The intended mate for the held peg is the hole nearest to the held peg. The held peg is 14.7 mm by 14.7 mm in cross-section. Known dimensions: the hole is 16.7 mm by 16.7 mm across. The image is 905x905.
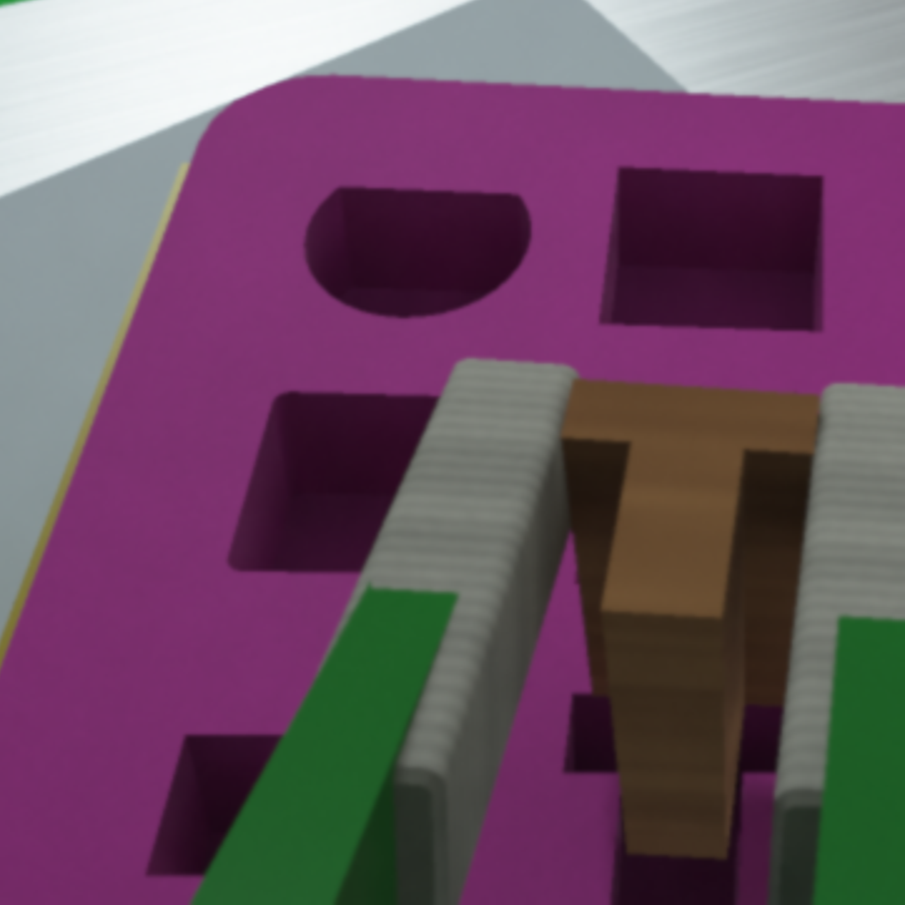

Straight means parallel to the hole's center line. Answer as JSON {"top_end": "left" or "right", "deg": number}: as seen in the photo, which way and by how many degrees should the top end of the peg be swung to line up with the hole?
{"top_end": "right", "deg": 3}

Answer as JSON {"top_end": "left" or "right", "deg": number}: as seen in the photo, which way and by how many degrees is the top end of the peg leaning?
{"top_end": "left", "deg": 3}

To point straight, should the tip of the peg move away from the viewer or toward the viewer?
toward

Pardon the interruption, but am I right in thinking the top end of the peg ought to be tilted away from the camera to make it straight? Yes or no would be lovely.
Yes

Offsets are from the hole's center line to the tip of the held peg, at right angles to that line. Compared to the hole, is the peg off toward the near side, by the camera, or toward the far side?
Toward the far side, 1.1 mm.

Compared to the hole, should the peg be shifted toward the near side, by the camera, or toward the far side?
Toward the near side, 1.1 mm.

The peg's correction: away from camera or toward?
Toward the camera.

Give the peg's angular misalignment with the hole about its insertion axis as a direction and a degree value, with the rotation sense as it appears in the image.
clockwise 4 deg
